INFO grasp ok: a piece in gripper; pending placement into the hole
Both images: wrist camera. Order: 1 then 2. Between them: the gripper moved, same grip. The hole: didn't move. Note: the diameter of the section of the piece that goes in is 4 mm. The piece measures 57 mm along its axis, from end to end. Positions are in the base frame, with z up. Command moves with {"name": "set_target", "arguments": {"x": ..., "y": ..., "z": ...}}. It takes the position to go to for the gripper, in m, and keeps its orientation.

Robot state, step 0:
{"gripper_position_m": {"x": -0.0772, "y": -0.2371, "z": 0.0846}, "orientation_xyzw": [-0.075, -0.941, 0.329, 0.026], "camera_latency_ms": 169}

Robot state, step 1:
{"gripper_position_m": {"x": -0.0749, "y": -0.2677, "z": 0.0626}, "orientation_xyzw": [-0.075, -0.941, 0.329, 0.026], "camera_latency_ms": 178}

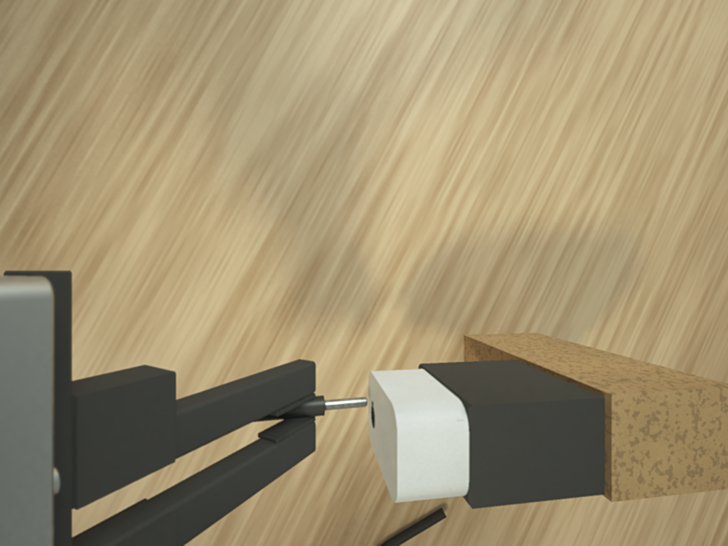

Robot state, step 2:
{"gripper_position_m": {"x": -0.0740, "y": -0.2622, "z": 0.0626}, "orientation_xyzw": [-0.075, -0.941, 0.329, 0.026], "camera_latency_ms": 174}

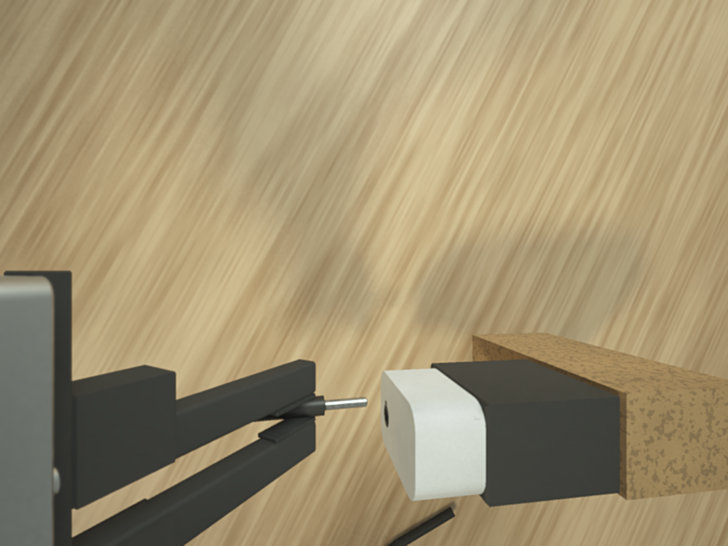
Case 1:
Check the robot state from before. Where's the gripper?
{"x": -0.0740, "y": -0.2622, "z": 0.0626}
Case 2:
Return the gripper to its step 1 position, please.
{"name": "set_target", "arguments": {"x": -0.0749, "y": -0.2677, "z": 0.0626}}
